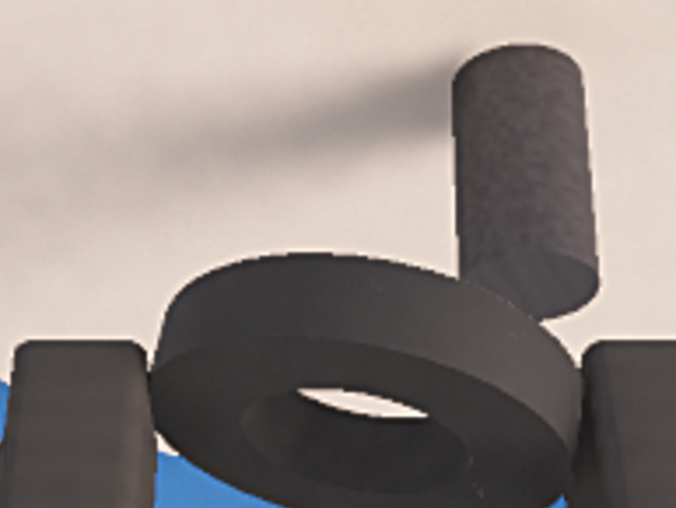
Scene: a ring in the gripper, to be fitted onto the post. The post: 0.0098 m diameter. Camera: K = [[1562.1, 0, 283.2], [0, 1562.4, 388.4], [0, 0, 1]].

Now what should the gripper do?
Swing the ring's tail end 10 degrees to the right, pivoting on its leading end. Shift the ring 10.5 mm to the right and 8.3 mm away from the viewer. Then guide it straight on.

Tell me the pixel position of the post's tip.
[528, 288]

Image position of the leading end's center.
[370, 365]

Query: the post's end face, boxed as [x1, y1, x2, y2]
[458, 251, 599, 322]

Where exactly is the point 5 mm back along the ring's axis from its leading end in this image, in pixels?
[356, 436]

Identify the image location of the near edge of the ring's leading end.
[355, 252]

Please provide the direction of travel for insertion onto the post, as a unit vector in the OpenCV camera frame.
[0.02, -0.89, 0.45]

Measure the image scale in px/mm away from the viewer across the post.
7.3

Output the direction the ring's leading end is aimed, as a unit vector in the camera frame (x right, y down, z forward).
[0.20, -0.88, 0.43]

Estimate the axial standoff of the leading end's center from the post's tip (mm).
9.9 mm

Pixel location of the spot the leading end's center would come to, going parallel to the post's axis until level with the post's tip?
[369, 231]

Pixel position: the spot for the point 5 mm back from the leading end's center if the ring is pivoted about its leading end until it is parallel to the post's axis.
[371, 437]
